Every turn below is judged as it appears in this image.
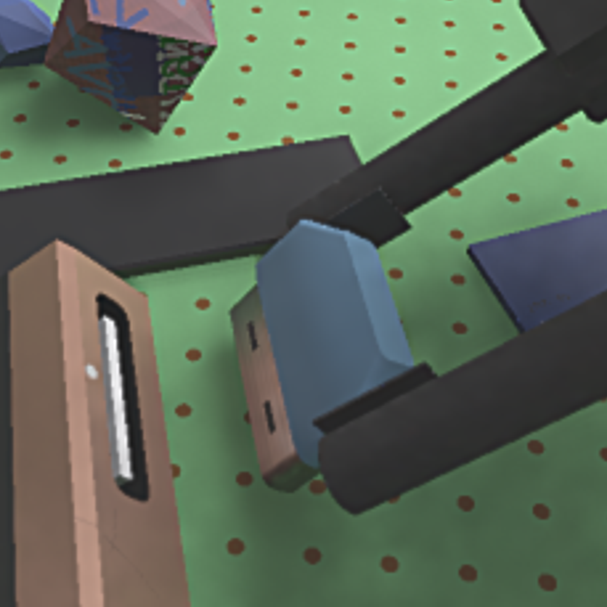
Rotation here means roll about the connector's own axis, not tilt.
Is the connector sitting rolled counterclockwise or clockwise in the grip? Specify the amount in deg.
12 degrees counterclockwise
